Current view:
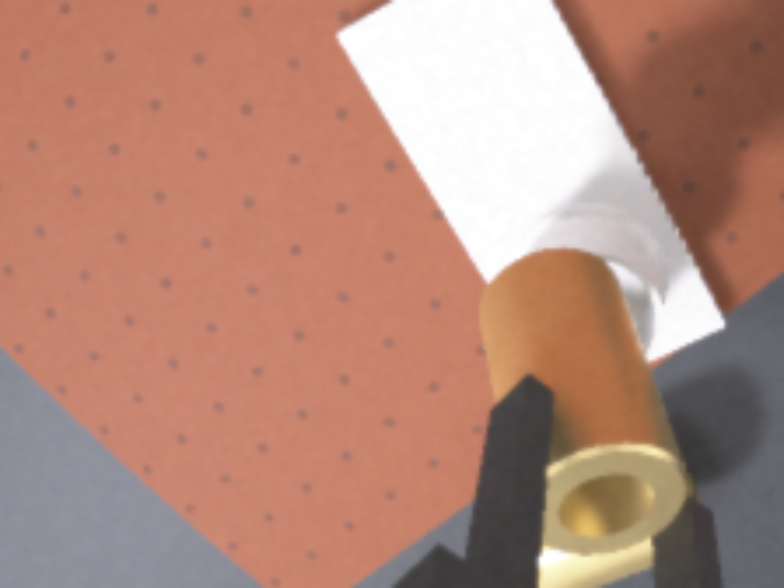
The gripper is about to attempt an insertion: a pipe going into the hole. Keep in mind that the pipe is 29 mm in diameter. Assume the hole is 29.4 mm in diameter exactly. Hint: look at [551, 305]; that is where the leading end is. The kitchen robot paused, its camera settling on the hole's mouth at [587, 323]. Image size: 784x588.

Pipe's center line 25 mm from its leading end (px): [575, 393]
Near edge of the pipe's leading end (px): [558, 247]
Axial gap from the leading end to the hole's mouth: 11.2 mm
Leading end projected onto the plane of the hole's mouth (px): [553, 282]
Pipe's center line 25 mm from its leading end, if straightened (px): [545, 364]
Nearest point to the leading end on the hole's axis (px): [586, 347]
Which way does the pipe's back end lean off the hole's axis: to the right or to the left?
Right
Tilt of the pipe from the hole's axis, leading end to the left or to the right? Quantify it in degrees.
Left, 13.1°
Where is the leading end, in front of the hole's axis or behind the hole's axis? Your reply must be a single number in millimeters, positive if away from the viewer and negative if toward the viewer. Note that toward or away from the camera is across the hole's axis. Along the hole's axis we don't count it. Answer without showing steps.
-8.9
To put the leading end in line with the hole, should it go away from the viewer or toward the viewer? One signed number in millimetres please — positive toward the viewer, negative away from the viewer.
-8.9
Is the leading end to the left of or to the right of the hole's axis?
Left
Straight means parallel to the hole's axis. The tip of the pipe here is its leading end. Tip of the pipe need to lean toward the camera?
No
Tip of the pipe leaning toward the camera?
Yes
